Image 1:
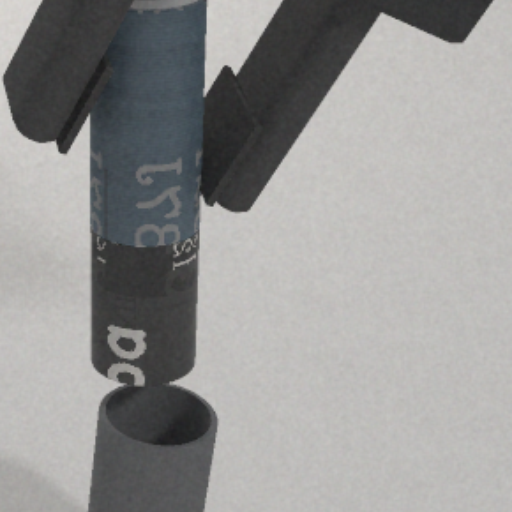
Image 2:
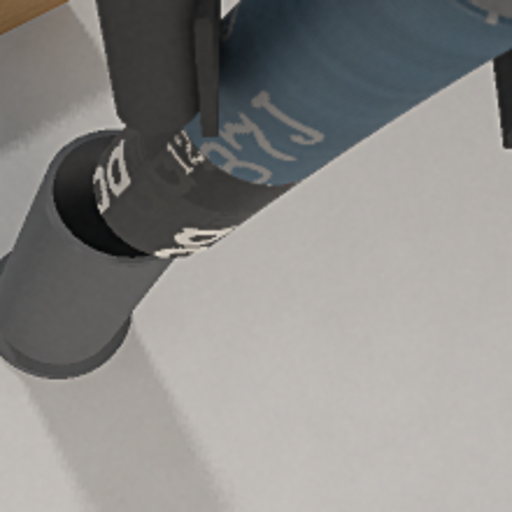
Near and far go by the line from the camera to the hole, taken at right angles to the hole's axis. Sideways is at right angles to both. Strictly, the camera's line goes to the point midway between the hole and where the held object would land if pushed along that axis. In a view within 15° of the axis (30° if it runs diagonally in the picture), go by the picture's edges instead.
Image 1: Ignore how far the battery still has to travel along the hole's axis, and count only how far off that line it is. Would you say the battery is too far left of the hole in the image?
Yes
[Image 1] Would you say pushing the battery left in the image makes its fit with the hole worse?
Yes
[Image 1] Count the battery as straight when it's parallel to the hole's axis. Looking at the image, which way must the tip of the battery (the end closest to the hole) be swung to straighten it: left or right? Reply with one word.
left
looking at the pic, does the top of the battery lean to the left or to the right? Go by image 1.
left
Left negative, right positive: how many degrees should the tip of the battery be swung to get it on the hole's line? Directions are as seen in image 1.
-5°
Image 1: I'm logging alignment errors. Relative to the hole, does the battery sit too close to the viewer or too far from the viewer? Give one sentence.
It sits too far from the viewer.
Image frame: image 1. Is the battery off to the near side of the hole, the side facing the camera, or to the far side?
far
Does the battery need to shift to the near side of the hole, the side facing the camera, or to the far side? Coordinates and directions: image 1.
near
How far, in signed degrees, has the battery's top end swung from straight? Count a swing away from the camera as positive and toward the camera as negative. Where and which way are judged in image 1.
+3°
